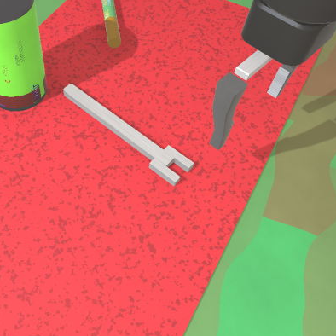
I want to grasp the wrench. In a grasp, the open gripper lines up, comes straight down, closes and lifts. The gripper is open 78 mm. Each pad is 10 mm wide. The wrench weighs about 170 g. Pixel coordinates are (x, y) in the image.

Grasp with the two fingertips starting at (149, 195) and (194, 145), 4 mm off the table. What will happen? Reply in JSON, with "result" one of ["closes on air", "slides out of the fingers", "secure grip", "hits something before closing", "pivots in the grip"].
{"result": "secure grip"}
